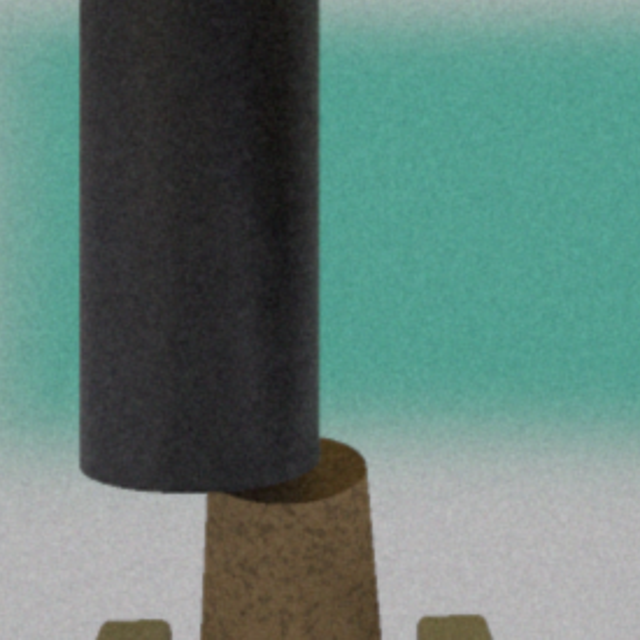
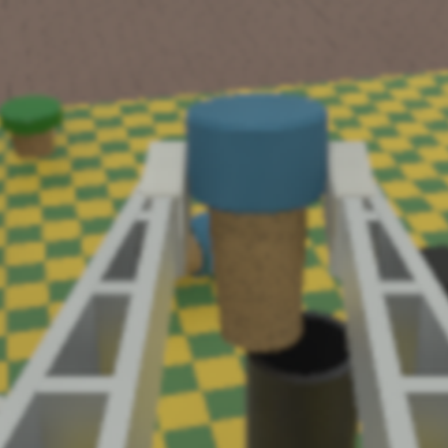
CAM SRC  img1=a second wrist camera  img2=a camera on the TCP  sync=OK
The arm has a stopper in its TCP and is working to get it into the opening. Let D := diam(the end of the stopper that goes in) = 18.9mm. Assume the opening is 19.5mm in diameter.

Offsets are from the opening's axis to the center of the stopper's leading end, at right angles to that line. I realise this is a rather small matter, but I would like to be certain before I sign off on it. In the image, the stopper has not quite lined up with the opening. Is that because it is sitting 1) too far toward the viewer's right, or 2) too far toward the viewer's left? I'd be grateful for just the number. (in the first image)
1
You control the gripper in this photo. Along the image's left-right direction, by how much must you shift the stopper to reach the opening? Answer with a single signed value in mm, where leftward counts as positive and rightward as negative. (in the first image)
+8.5 mm
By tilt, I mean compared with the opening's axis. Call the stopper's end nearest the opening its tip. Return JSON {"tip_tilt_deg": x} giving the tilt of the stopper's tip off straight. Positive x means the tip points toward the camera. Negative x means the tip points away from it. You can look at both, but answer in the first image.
{"tip_tilt_deg": 10}
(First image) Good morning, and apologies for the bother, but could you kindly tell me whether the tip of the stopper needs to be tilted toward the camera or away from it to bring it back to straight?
Away
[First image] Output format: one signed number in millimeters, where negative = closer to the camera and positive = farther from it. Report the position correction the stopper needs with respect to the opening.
-1.5
